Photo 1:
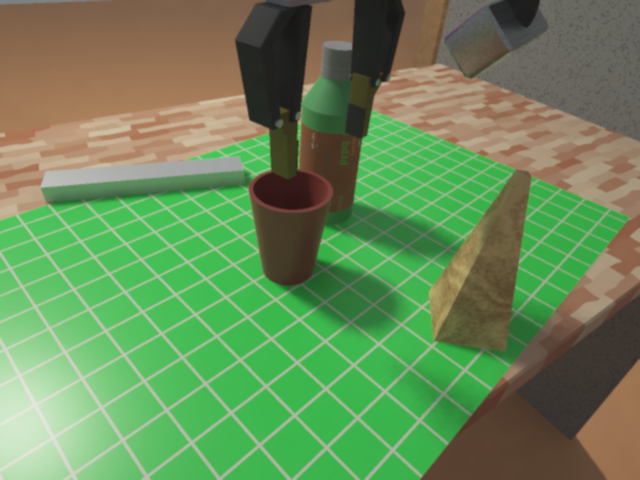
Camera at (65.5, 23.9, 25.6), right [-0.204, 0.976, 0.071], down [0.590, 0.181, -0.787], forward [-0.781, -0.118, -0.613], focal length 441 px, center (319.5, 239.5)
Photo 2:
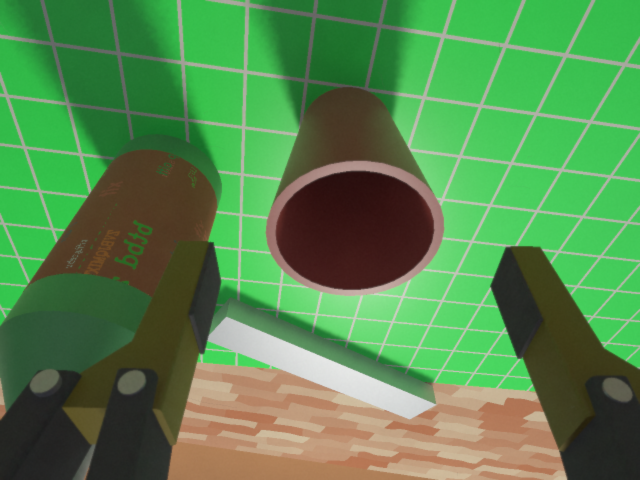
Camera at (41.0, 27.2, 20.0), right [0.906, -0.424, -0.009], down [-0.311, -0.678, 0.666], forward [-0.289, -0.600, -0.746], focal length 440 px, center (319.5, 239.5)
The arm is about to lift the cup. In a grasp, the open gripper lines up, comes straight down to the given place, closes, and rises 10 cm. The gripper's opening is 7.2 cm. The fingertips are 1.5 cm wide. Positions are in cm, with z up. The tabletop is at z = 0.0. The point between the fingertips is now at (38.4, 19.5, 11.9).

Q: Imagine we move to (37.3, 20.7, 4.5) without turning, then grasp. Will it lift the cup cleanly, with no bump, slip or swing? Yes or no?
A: No

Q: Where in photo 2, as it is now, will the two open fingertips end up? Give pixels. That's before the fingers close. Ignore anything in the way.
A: (209, 111) and (401, 114)

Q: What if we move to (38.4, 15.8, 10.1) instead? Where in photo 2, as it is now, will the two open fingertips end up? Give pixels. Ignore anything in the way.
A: (289, 296) and (501, 299)

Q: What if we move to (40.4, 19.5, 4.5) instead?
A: (298, 106) and (493, 109)
